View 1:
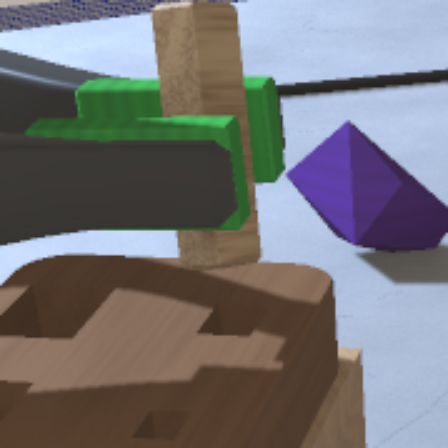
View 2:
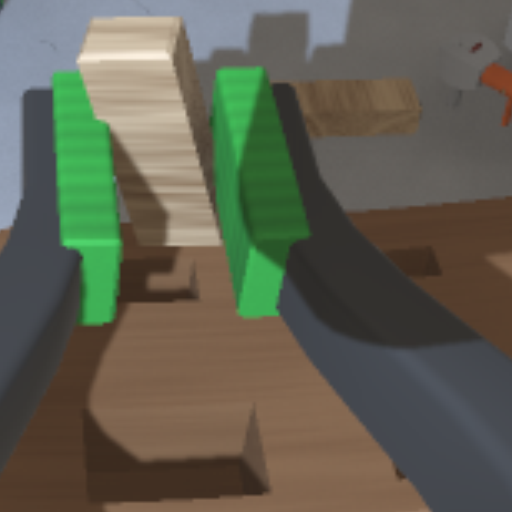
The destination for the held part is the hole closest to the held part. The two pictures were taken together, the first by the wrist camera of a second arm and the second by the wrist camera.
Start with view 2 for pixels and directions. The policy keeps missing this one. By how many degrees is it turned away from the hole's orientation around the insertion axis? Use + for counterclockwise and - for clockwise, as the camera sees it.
-17°
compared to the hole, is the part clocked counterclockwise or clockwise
clockwise
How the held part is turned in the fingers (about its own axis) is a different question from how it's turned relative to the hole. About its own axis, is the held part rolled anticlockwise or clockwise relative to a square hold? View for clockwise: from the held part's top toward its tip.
Clockwise
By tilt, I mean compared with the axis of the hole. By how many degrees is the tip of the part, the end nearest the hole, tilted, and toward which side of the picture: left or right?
14° to the right
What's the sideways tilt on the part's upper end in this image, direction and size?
Left, 14°
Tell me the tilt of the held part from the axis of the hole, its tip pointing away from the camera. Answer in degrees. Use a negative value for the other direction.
9
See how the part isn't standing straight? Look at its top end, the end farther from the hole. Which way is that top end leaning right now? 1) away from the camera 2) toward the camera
2
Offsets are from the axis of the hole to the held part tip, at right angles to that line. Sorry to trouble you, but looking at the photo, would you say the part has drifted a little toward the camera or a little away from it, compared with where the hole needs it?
away
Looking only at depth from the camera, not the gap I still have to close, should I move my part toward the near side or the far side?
Toward the near side.
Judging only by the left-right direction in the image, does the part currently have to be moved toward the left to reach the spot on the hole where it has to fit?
Yes
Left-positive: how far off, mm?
-3.6 mm
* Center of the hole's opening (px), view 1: (233, 319)
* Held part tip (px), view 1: (222, 266)
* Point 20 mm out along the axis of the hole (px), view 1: (221, 188)
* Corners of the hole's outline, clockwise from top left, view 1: (218, 302), (270, 304), (250, 336), (195, 333)
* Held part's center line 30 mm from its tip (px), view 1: (198, 47)
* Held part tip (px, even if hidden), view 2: (185, 228)
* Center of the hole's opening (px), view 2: (151, 280)
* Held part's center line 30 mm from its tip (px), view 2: (139, 69)
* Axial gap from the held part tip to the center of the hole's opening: 0.97 cm
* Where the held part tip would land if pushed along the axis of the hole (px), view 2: (179, 278)
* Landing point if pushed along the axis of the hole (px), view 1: (228, 328)
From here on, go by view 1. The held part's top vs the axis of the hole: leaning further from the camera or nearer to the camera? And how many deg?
Further, 17°
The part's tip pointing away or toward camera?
toward
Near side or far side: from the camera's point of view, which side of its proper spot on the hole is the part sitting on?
Near side
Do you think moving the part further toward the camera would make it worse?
Yes
